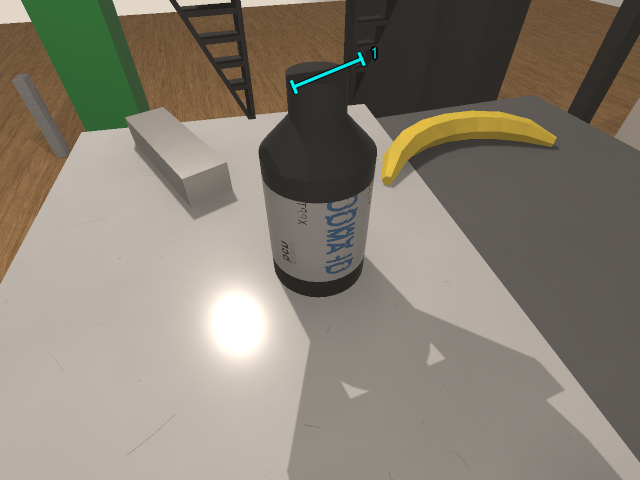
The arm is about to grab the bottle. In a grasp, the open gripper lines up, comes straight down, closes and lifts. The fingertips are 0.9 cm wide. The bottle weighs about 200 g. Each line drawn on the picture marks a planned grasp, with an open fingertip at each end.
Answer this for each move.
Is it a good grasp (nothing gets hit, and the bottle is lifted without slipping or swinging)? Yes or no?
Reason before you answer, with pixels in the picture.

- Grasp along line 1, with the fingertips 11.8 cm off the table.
Open fingertips: (293, 86) and (361, 58)
Way in: a finger hits the bottle at (288, 79).
Answer: No
